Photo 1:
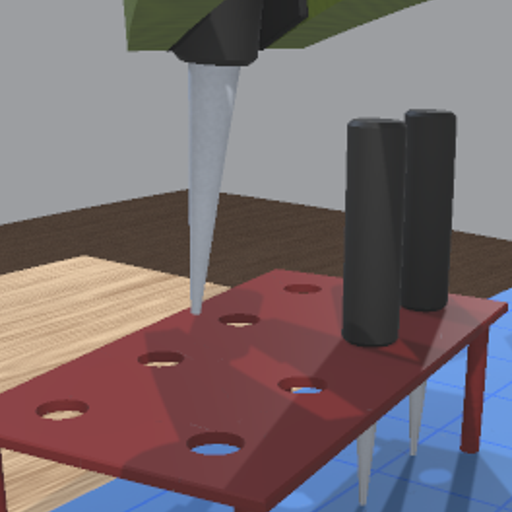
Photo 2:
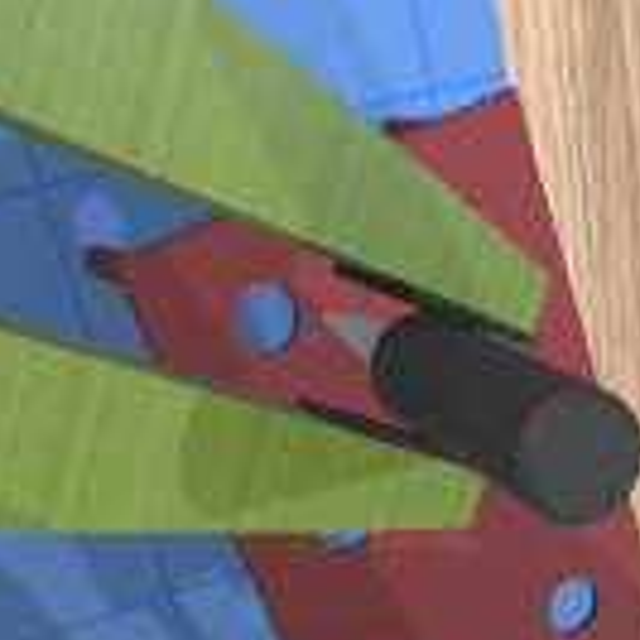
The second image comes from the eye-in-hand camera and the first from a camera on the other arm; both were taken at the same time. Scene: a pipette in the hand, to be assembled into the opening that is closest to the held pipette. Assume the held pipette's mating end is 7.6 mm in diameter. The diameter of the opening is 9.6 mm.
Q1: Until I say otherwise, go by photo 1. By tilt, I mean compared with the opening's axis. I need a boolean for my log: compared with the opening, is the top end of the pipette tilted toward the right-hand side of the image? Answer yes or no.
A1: yes
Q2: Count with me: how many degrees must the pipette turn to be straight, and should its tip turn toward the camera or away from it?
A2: 3.7 degrees, toward the camera.
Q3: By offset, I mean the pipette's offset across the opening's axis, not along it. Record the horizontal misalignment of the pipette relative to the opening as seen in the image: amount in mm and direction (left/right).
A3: 3 mm left
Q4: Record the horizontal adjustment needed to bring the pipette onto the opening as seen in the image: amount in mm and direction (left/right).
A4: 3 mm right
